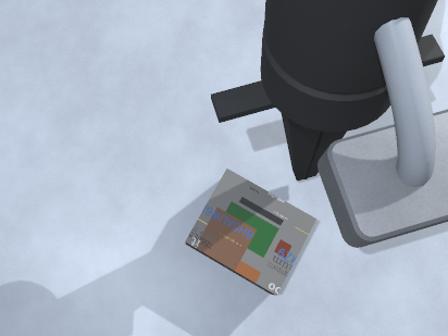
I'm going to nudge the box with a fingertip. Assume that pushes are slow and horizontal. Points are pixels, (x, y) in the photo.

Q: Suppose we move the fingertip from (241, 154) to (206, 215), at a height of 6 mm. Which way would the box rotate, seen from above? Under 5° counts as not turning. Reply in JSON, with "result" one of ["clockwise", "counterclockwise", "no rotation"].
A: {"result": "counterclockwise"}
